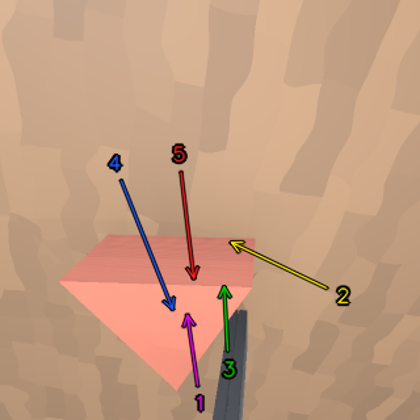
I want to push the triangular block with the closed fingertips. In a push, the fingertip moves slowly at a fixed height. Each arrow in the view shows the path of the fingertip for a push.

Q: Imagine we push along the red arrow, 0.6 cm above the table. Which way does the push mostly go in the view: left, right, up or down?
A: down

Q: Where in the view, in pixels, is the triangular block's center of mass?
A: [176, 295]

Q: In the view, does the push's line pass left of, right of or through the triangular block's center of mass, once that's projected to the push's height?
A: Right of it

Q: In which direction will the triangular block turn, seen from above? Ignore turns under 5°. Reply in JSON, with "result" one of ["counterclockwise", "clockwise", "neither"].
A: {"result": "clockwise"}
